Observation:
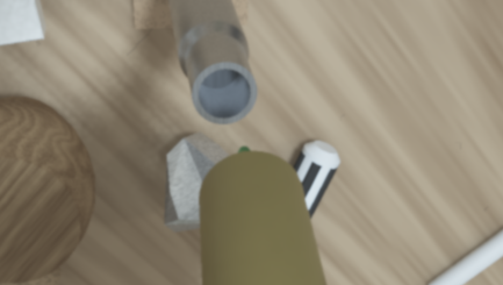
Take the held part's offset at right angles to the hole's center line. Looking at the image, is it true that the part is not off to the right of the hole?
No
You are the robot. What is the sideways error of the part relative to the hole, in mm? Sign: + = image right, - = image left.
+0.8 mm
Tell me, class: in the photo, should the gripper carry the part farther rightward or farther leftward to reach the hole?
It should carry it farther leftward.
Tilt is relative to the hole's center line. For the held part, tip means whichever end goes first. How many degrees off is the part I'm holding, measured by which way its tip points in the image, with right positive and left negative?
3°
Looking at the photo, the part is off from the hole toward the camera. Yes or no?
Yes
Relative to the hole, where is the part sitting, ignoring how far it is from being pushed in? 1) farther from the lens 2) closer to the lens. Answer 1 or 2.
2
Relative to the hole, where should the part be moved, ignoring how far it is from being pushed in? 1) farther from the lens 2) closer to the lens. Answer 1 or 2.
1
